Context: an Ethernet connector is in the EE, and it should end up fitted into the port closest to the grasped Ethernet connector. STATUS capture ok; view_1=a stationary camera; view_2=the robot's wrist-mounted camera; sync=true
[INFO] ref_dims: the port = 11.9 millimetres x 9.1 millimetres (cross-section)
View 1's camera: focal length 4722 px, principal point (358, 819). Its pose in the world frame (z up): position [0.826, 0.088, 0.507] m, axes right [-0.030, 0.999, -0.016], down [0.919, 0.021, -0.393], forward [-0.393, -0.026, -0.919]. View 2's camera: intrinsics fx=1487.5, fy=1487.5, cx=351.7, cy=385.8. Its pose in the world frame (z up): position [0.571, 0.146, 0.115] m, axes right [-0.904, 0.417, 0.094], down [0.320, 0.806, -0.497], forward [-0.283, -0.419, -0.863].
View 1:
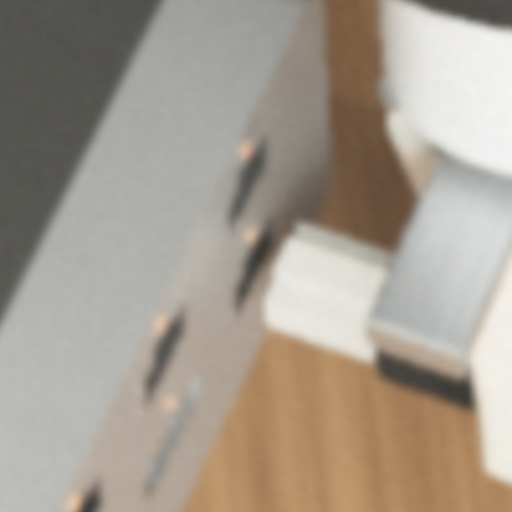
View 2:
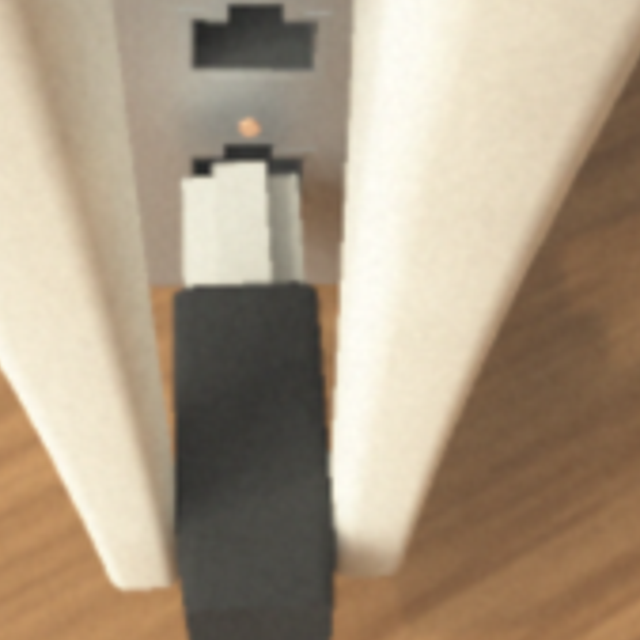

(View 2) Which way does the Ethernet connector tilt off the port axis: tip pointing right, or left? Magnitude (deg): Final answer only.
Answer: 0°

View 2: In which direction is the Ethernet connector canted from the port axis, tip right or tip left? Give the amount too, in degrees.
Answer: 0°

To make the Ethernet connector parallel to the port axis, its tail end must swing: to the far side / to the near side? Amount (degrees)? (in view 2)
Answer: 0°

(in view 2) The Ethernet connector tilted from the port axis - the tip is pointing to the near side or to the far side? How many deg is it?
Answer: 0°

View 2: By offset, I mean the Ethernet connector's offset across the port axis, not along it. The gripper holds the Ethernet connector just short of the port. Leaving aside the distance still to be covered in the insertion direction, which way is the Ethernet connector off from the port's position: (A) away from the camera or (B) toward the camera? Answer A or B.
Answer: B

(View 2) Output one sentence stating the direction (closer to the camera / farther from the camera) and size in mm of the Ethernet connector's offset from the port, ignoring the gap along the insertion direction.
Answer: The Ethernet connector is 2.8 mm closer to the camera.
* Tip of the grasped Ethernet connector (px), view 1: (282, 273)
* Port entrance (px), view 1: (253, 267)
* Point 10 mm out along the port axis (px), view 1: (326, 293)
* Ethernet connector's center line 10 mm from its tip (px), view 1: (356, 299)
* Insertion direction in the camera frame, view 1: [-0.92, -0.34, 0.16]
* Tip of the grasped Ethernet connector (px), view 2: (240, 195)
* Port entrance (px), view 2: (246, 177)
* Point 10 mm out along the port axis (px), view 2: (250, 254)
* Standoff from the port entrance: 4.5 mm
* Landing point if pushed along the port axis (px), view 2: (239, 160)
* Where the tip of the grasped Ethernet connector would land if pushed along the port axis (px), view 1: (249, 262)
